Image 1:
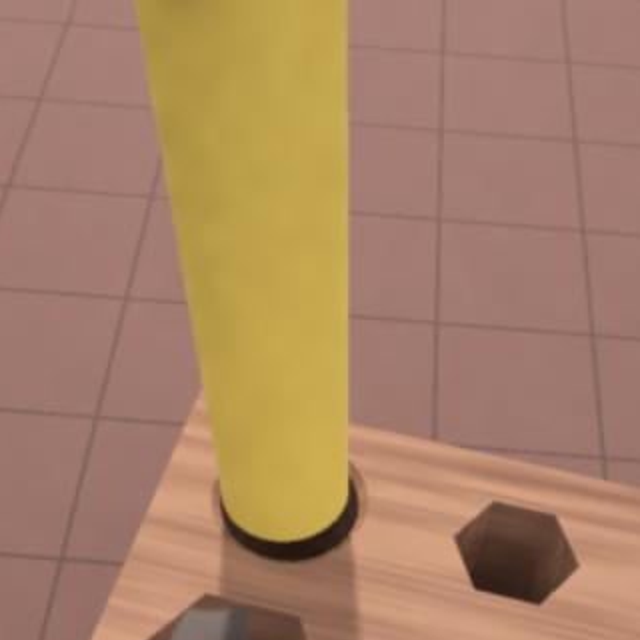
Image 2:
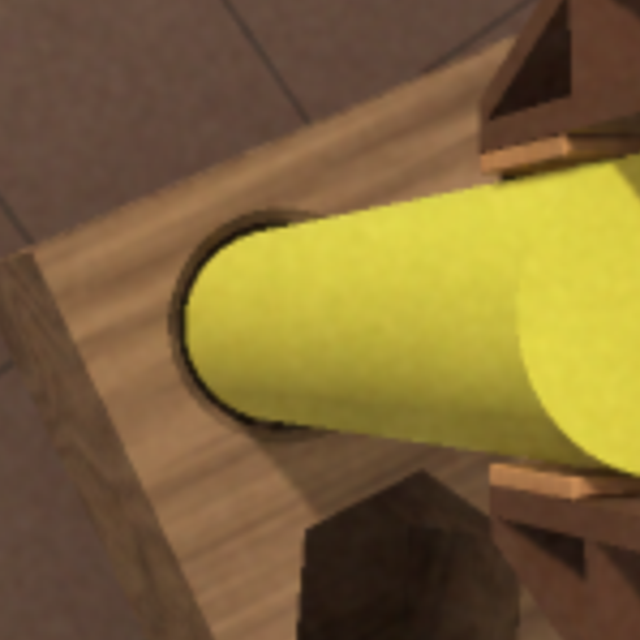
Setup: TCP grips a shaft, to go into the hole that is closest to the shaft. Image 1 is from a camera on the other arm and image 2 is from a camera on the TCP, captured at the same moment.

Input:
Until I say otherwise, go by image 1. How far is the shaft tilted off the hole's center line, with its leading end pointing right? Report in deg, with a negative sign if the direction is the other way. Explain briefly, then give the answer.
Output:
Leading end at (285, 489)
50 mm back along its center line: (263, 243)
If it were straight, that would be at (285, 248)
The difference has a component of 22.4 px left
At about 8.01 px/mm, that's 22.4 / 8.01 = 2.8 mm
Its rear end leans asin(2.8 / 50) = 3° that way, so its leading end points right
So: 3
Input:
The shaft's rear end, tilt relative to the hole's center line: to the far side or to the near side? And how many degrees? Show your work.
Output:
Leading end at (285, 489)
50 mm back along its center line: (263, 243)
If it were straight, that would be at (285, 248)
The difference has a component of 4.4 px to the far side
At about 5.45 px/mm, that's 4.4 / 5.45 = 0.8 mm
Its rear end leans asin(0.8 / 50) = 1° that way, so its leading end points to the near side
So: far side, 1°
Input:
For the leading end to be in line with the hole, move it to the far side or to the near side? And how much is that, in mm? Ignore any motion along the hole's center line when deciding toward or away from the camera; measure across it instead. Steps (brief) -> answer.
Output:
Image 1: leading end at (285, 489), hole at (289, 498)
Image 2: leading end at (280, 325), hole at (285, 325)
Let g be the gap along the axis, d the offset away from image 1's camera, and s the offset to the right in image 1
s ≈ -0.8 mm
In image 1 it looks 1.5 mm out along the axis: 0.59 g + 0.81 d = 1.5
In image 2 it looks -0.5 mm out along the axis: 0.28 g - 0.54 d + 0.79 s = -0.5
Solving: g = 1.7 mm, d = 0.6 mm
So: near side, 0.6 mm
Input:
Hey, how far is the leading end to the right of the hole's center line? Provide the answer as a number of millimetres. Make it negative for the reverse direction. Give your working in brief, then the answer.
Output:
Leading end at (285, 489), hole at (289, 498)
Gap along the axis ≈ 1.7 mm
Pushed straight in, it lands at (285, 495)
Its miss has a component of 4.6 px left
Scale that way ≈ 5.93 px/mm
Offset = 4.6 / 5.93 = 0.8 mm
So: -0.8
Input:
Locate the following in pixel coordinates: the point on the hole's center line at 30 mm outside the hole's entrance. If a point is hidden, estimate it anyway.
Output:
(290, 373)
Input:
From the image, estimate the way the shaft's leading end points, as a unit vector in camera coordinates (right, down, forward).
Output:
[0.02, 0.53, 0.85]
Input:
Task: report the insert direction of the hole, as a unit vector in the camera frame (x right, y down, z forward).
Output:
[-0.04, 0.52, 0.86]
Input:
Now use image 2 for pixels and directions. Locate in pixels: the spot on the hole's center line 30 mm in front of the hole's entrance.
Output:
(369, 316)
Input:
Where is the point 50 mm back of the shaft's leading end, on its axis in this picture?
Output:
(405, 321)
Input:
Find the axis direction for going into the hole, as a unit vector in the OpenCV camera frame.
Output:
[-0.41, 0.03, 0.91]
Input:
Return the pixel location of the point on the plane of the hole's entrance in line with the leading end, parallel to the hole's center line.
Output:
(276, 325)
